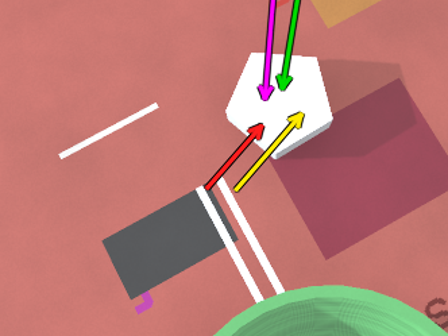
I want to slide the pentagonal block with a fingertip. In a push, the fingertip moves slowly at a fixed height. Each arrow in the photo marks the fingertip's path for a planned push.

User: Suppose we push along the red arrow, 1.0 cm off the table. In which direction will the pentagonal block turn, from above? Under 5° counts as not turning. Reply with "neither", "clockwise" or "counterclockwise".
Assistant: neither
